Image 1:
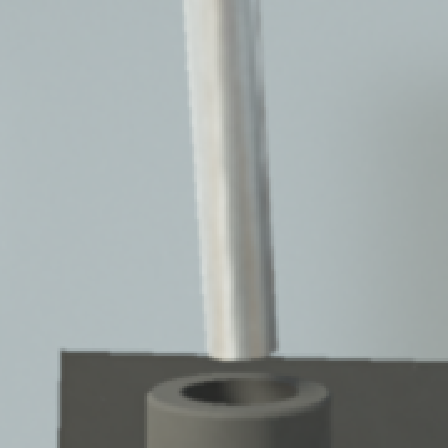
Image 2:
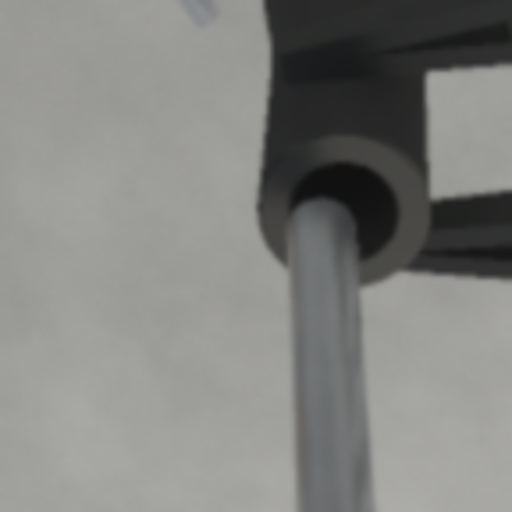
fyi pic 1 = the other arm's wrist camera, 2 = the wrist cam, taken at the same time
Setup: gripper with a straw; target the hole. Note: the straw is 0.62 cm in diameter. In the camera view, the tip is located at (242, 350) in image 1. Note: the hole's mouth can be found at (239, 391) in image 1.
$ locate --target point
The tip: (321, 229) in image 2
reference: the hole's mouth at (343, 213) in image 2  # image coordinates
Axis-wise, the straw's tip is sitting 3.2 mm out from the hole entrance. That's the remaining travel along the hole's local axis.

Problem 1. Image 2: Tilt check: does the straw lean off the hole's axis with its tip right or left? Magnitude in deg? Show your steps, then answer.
Tip at (321, 229)
30 mm back along its center line: (331, 426)
If it were straight, that would be at (311, 411)
The difference has a component of 20.4 px right
At about 12.57 px/mm, that's 20.4 / 12.57 = 1.6 mm
Its back end leans asin(1.6 / 30) = 3° that way, so its tip points left
=> 3° left
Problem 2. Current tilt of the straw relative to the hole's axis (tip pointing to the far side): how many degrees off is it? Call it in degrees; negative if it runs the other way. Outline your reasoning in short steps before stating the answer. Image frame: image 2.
Tip at (321, 229)
30 mm back along its center line: (331, 426)
If it were straight, that would be at (311, 411)
The difference has a component of 14.8 px to the far side
At about 10.73 px/mm, that's 14.8 / 10.73 = 1.4 mm
Its back end leans asin(1.4 / 30) = 3° that way, so its tip points to the near side
=> -3
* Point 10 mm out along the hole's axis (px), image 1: (239, 275)
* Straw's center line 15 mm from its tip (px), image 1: (232, 177)
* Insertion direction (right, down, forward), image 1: [0.00, 0.98, 0.22]
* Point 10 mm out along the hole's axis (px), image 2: (341, 267)
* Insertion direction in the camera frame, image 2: [0.02, -0.64, 0.77]
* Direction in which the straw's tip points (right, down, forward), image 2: [-0.04, -0.68, 0.73]
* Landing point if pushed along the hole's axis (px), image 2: (321, 213)
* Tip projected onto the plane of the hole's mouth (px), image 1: (243, 386)
